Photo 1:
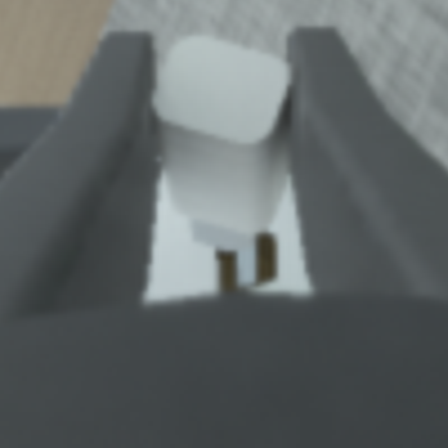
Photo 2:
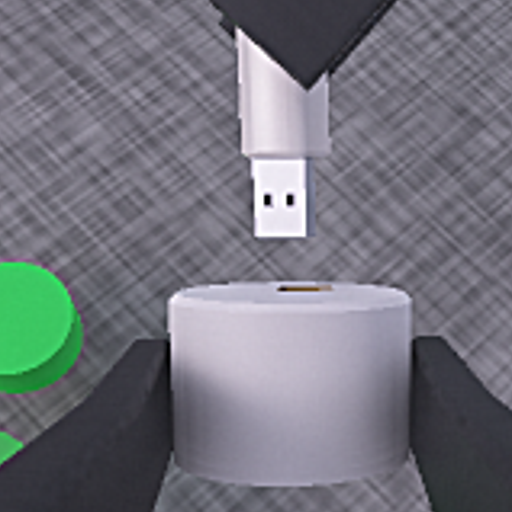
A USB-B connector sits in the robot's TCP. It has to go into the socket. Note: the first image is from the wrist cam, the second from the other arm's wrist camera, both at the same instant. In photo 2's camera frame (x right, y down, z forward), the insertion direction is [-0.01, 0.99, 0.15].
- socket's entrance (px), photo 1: (246, 257)
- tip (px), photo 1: (232, 221)
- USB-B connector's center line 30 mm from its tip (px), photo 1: (224, 121)
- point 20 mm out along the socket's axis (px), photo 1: (247, 206)
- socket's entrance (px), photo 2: (305, 288)
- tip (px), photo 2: (290, 236)
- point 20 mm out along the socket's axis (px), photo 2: (304, 158)
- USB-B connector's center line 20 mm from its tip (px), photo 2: (285, 102)
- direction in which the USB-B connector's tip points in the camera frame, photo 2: [0.01, 0.98, 0.18]
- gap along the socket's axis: 8 mm
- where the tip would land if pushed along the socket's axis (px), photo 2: (290, 289)
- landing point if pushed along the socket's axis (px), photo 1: (232, 241)

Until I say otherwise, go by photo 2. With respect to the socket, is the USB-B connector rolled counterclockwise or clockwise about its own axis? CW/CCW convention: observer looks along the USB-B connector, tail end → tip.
clockwise

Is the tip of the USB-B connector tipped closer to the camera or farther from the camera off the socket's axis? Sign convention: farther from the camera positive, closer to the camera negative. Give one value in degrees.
1.3

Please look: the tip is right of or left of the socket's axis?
left

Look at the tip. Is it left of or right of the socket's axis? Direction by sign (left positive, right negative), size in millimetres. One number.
2

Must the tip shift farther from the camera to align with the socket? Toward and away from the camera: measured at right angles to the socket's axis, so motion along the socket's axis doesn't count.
yes

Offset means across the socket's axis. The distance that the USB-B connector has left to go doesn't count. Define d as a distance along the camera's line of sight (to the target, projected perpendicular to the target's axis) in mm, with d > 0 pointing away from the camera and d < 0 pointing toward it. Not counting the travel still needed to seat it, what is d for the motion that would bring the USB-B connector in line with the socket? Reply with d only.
2

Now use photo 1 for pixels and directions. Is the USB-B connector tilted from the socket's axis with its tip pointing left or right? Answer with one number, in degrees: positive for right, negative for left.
1.3

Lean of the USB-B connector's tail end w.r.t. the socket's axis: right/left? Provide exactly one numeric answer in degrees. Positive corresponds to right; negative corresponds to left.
-1.3
